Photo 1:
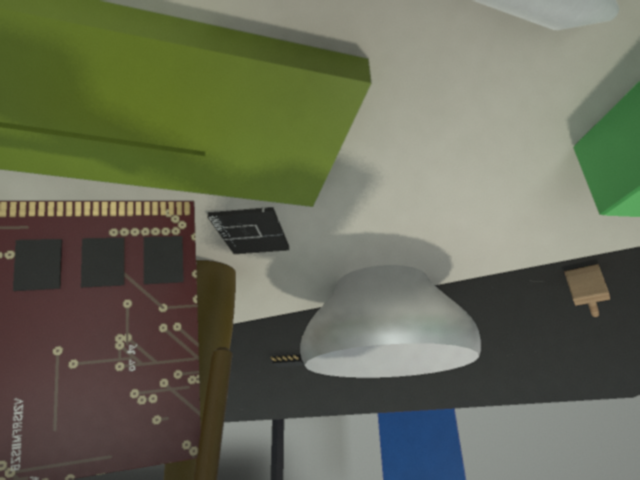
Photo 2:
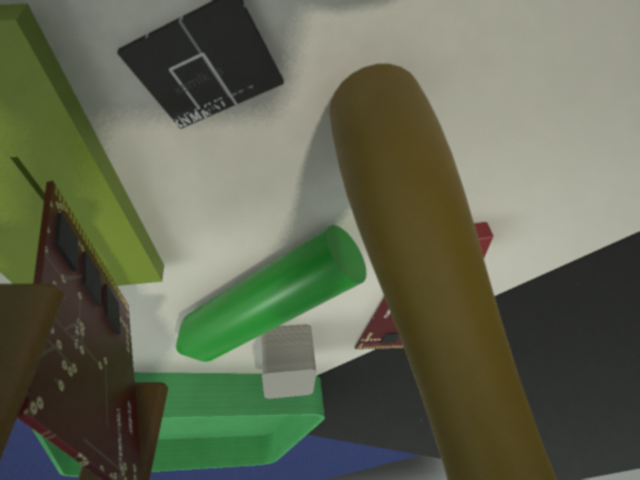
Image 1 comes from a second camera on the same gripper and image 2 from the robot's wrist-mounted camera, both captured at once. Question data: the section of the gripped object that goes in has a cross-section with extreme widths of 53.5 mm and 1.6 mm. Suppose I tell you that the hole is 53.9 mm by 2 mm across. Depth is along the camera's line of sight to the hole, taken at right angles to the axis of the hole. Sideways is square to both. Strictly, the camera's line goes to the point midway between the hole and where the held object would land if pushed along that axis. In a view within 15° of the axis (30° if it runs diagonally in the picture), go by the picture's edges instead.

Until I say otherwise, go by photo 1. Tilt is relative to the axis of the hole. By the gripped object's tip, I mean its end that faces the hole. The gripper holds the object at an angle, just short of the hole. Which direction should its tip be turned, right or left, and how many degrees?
Right, 12 degrees
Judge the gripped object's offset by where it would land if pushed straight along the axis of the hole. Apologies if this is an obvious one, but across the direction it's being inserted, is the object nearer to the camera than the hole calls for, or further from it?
further
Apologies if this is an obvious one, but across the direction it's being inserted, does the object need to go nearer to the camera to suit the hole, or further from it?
nearer
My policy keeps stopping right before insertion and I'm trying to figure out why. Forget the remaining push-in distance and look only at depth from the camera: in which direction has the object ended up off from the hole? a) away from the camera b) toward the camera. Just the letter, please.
a
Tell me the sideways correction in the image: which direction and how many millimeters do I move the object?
Left, 2 mm
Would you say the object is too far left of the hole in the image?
No
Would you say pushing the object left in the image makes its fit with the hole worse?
No
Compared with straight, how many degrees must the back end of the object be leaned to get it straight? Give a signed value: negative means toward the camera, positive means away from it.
-12°
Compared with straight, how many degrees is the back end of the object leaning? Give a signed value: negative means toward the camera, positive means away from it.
+12°
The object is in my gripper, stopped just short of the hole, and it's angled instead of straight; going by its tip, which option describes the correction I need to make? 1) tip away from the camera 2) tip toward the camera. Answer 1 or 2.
1
